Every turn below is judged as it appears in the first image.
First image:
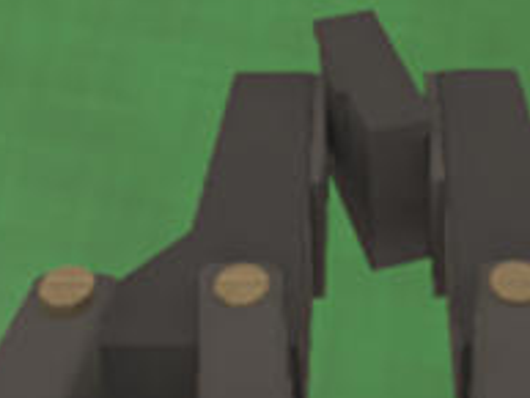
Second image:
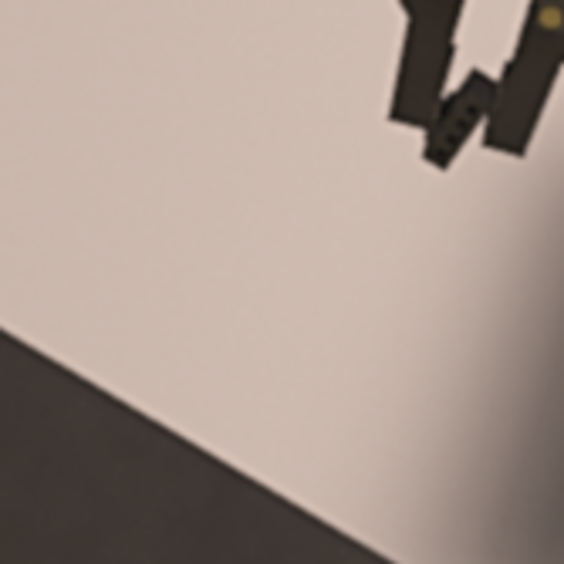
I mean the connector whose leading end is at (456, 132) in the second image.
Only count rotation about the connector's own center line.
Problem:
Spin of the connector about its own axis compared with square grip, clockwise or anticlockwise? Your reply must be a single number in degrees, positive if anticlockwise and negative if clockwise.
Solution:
17

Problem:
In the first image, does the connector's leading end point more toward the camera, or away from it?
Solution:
Away
